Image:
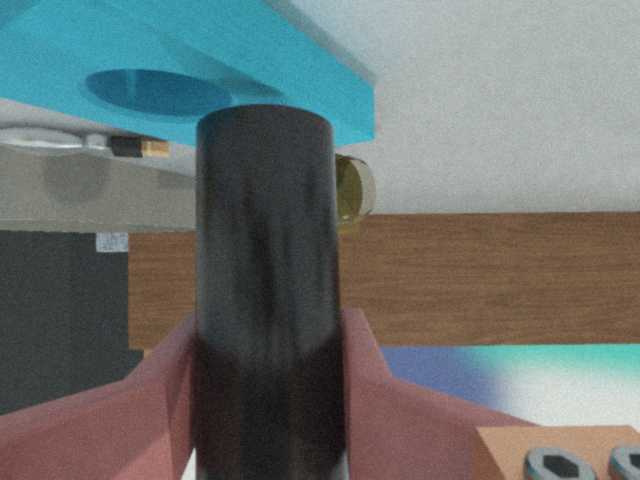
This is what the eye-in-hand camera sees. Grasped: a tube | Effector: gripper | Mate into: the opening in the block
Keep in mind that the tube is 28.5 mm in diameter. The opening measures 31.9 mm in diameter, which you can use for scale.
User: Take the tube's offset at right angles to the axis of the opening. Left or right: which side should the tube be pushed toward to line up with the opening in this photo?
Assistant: left
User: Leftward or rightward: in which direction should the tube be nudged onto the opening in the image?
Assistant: Leftward
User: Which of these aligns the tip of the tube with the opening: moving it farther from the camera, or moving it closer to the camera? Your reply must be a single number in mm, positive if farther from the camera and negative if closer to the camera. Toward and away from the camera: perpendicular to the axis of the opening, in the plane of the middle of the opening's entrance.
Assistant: 15
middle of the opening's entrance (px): [163, 101]
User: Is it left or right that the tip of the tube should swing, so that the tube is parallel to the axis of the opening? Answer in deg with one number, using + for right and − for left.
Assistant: 0
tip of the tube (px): [266, 134]
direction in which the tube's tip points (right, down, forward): [-0.03, -0.99, 0.12]
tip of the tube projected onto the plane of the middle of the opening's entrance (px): [265, 83]
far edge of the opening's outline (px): [169, 121]
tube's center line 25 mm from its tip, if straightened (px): [267, 252]
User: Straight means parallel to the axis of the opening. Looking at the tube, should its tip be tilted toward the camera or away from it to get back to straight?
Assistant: toward
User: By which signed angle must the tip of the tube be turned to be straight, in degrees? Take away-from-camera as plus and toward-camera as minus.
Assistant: -6°
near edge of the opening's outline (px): [153, 73]
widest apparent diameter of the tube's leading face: 137 px
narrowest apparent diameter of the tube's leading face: 52 px
